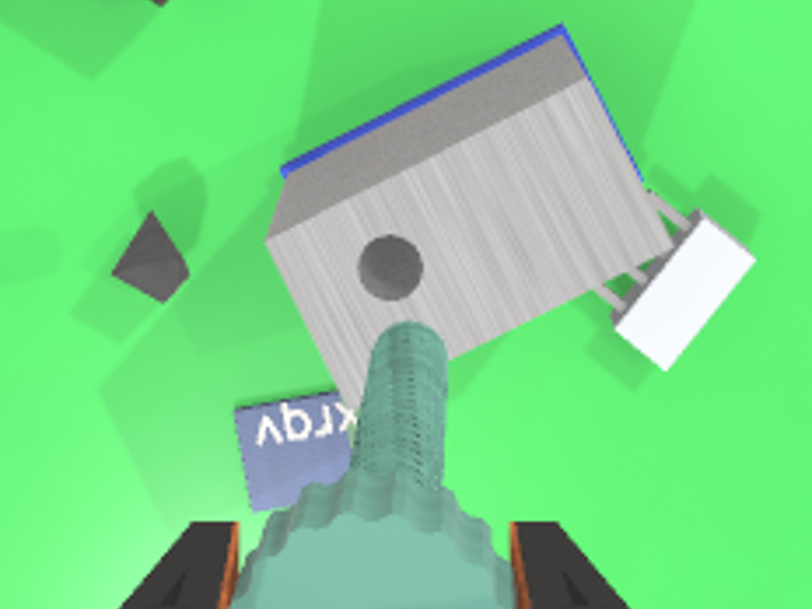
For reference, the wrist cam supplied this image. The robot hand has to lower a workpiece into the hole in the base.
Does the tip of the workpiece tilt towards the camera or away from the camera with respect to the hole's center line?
away
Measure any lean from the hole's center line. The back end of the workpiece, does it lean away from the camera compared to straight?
No
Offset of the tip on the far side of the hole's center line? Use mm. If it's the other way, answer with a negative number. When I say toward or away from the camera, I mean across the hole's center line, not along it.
-9.4
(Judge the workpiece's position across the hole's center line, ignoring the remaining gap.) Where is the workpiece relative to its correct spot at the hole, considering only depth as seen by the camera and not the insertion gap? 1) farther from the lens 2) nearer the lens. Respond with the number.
2
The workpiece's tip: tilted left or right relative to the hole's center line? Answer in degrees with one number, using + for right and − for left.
2
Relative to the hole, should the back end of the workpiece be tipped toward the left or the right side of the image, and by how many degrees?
Toward the right side, 2 degrees
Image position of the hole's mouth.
[390, 268]
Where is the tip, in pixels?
[410, 359]
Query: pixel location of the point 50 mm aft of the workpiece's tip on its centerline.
[389, 521]
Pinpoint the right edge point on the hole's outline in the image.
[422, 269]
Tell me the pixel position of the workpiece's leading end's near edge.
[411, 320]
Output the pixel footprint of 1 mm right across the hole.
5.0
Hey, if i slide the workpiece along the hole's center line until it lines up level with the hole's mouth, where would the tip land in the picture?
[412, 221]
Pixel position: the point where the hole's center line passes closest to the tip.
[380, 420]
